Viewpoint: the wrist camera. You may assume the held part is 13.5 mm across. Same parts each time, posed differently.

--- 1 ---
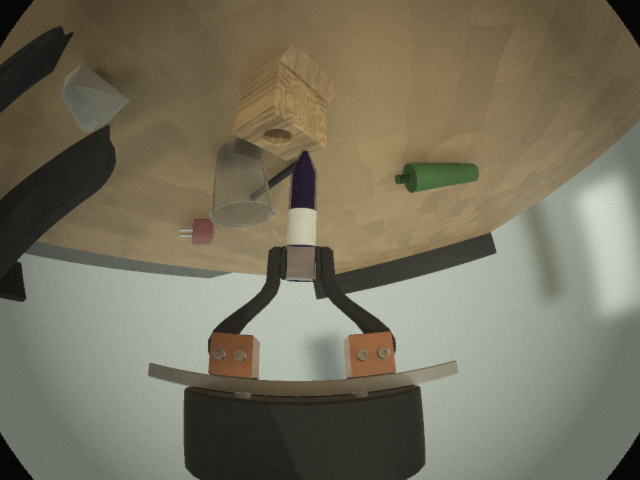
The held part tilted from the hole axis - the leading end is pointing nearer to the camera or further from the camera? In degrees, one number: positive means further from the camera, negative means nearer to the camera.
-1
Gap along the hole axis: 2.4 mm

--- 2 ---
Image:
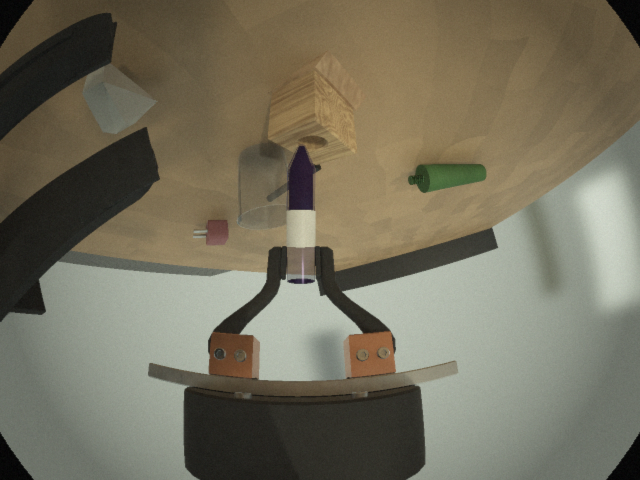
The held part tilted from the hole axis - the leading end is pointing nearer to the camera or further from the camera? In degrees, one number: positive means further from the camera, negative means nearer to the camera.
-8
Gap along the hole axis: 1.8 mm

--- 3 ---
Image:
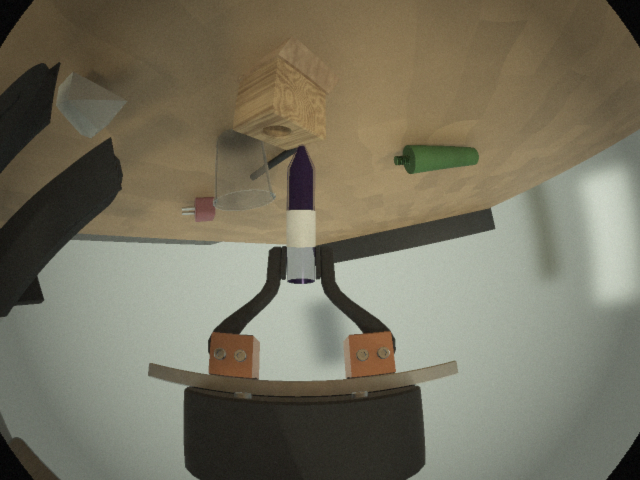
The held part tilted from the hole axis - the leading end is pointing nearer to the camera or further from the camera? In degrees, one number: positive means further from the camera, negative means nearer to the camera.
0
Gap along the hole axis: 7.0 mm

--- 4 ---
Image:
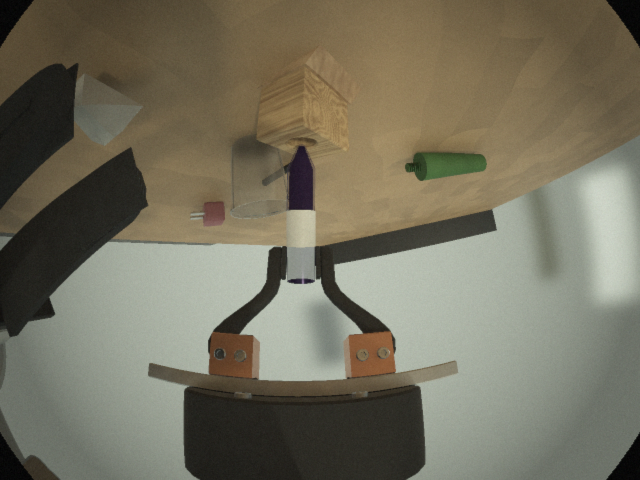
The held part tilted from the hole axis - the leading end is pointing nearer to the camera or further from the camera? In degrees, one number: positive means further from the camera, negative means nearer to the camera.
0
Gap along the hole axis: 0.9 mm

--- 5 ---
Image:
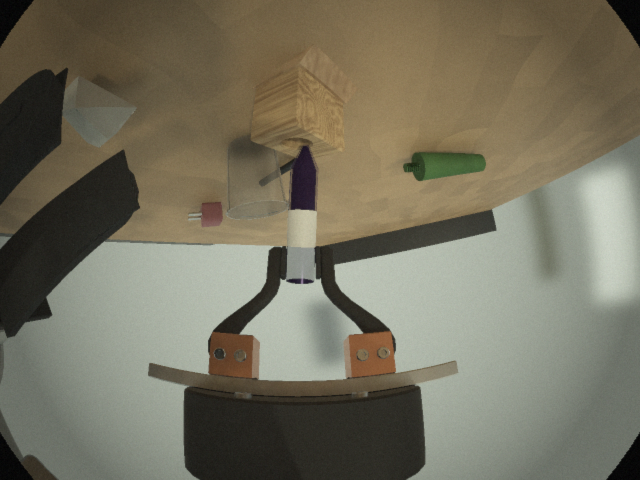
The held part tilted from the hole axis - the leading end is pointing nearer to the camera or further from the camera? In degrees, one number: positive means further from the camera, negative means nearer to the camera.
0
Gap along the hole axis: 0.2 mm

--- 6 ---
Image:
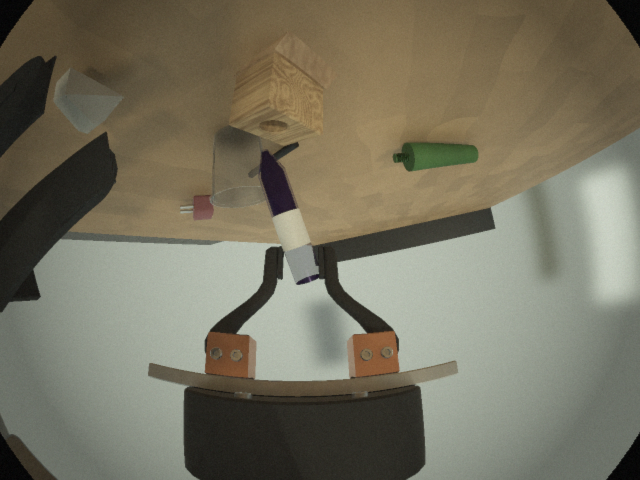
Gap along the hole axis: 12.1 mm
